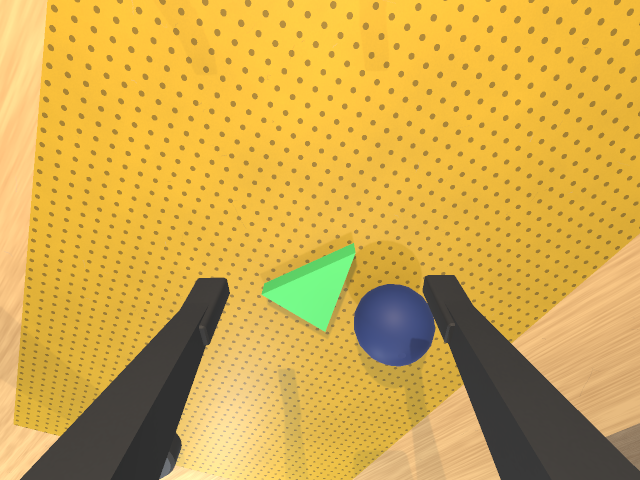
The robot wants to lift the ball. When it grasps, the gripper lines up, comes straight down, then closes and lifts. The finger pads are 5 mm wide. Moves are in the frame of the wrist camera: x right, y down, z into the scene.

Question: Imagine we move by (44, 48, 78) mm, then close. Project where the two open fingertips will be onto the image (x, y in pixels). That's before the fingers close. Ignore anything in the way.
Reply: (340, 347) and (454, 346)

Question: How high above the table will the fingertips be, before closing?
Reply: 45 mm

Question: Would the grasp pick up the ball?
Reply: No.

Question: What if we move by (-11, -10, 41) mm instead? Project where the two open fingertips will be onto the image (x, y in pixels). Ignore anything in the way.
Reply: (230, 252) and (371, 250)
